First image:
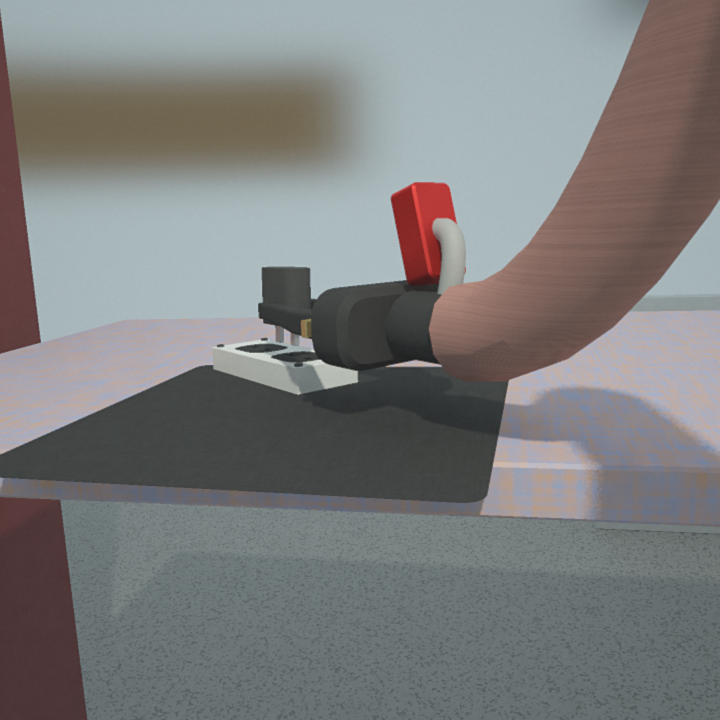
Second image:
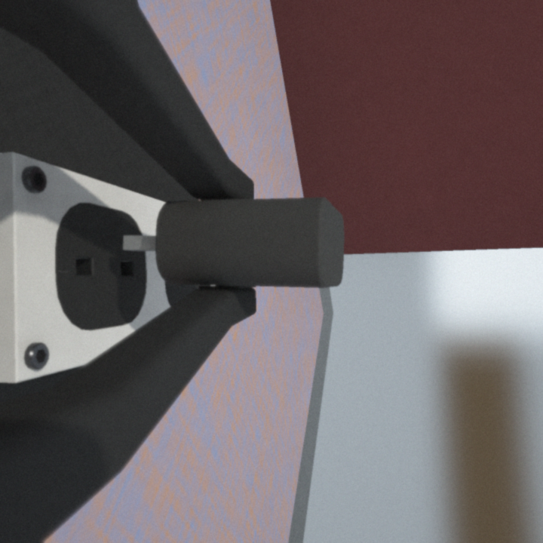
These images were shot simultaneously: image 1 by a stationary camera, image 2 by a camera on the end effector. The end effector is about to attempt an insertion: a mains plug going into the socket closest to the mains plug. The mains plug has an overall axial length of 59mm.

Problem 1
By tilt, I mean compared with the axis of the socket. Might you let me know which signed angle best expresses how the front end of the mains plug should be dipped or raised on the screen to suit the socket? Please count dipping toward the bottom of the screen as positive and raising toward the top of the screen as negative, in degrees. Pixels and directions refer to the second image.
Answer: +2°

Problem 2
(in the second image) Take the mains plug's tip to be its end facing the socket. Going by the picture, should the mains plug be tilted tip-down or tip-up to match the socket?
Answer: tip-down

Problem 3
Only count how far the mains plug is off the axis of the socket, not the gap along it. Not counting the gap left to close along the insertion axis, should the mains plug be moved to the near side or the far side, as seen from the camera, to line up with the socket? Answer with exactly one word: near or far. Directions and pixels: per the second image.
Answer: near

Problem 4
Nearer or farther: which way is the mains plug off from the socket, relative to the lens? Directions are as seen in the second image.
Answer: Farther

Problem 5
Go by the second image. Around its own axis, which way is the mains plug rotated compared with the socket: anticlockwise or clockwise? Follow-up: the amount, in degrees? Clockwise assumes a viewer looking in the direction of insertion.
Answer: 0 degrees

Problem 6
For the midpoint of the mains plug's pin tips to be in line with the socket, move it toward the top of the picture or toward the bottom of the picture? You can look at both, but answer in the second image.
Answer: down
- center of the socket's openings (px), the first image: (299, 356)
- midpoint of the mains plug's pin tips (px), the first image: (287, 343)
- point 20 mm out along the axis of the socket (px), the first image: (297, 331)
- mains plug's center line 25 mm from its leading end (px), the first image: (286, 311)
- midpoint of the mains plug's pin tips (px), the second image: (147, 245)
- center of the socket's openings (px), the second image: (107, 267)
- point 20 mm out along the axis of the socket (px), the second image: (166, 265)
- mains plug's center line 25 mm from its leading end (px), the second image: (221, 246)
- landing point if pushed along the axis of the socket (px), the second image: (118, 247)
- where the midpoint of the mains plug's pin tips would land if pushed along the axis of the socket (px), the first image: (288, 356)
